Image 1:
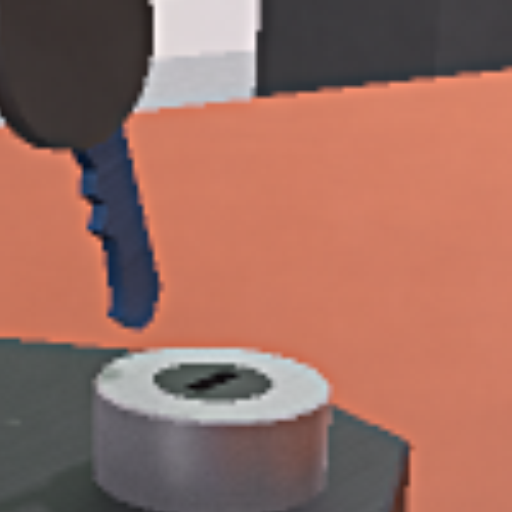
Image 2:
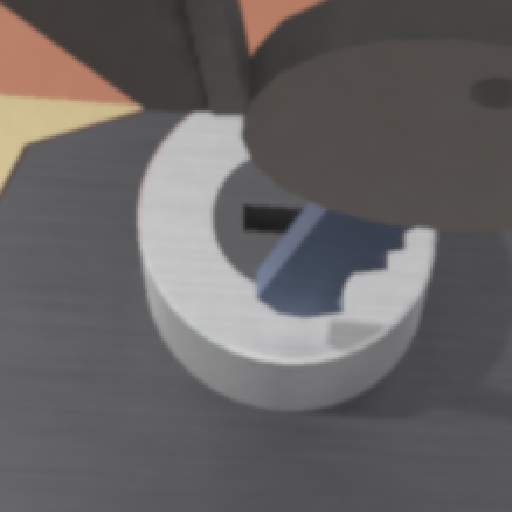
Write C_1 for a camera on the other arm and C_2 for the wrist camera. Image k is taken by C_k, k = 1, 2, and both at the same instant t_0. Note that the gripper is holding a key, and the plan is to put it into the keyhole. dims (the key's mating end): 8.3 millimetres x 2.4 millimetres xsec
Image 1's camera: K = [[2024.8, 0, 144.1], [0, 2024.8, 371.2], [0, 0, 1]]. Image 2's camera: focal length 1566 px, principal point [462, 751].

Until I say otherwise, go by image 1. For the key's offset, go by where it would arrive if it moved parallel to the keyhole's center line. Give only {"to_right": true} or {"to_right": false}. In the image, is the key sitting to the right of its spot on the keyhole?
{"to_right": false}
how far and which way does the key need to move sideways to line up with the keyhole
9 mm right
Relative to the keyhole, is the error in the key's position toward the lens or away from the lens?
Away from the lens
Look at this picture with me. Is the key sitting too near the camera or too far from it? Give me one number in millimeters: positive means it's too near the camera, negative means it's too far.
-6 mm
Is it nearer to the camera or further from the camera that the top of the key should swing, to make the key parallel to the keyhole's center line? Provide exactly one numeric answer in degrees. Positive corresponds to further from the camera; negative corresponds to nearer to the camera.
9
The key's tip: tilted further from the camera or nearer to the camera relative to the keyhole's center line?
further
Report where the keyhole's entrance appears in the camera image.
[213, 381]
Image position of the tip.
[139, 324]
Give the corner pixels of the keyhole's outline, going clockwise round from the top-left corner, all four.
[183, 388], [223, 370], [242, 375], [201, 393]
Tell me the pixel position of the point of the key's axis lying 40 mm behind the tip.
[64, 10]
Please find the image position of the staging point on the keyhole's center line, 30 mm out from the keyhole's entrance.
[222, 133]
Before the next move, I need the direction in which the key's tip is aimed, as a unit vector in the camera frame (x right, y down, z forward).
[0.21, 0.87, 0.45]
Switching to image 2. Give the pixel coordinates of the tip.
[292, 303]
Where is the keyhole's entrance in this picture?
[288, 220]
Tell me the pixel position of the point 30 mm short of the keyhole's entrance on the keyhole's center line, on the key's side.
[297, 22]
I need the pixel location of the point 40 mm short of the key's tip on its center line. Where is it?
[461, 111]
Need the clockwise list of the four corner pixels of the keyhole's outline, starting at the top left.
[243, 204], [335, 210], [334, 237], [242, 231]
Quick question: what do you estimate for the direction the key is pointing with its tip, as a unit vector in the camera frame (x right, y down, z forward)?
[-0.38, 0.05, 0.92]
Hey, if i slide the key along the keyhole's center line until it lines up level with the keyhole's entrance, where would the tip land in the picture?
[291, 328]
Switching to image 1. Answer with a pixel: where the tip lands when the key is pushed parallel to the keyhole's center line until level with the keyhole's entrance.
[138, 364]
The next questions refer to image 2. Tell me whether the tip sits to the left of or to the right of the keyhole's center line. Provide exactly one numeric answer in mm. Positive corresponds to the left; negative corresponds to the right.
-1
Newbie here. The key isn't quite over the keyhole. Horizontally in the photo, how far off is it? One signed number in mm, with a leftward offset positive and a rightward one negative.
-1 mm
